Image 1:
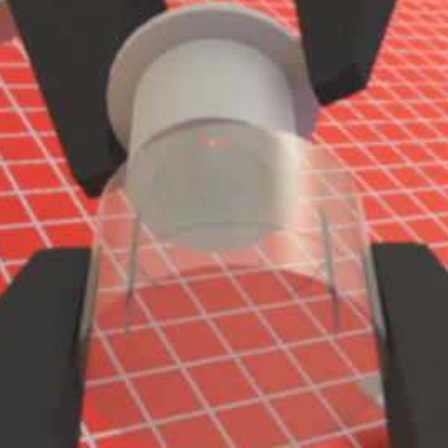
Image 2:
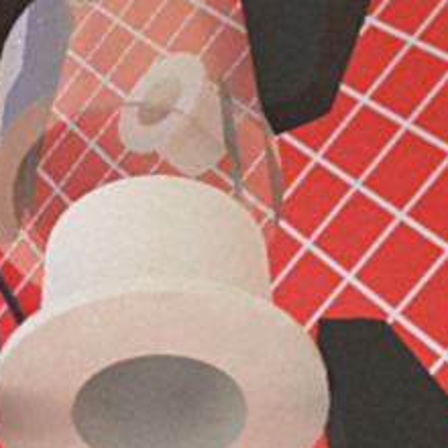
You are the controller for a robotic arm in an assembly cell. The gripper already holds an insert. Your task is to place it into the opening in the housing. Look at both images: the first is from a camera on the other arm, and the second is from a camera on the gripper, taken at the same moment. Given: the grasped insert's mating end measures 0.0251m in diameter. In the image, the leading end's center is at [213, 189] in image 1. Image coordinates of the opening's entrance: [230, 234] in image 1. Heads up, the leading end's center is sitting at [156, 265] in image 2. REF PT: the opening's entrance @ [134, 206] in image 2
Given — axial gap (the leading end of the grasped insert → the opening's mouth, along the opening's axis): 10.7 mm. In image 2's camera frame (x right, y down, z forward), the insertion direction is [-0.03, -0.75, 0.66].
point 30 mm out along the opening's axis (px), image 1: [228, 105]
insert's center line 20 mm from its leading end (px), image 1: [213, 109]
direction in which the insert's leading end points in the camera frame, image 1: [0.01, 0.73, -0.68]
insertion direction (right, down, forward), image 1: [0.01, 0.73, -0.68]
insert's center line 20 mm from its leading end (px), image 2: [159, 397]
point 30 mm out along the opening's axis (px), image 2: [134, 392]
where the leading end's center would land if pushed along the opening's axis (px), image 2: [155, 205]
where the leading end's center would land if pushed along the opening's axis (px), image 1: [213, 240]
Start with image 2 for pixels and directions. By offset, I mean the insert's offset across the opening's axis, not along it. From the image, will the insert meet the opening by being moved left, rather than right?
Yes
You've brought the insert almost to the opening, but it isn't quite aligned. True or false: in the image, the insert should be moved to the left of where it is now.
True
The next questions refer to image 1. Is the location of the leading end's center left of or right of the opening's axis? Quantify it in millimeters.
left, 2.3 mm
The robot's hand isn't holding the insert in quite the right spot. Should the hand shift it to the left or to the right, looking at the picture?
It should shift it to the right.
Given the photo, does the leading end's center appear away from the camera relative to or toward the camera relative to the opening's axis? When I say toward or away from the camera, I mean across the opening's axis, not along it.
away
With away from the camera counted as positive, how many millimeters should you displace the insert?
-1.1 mm
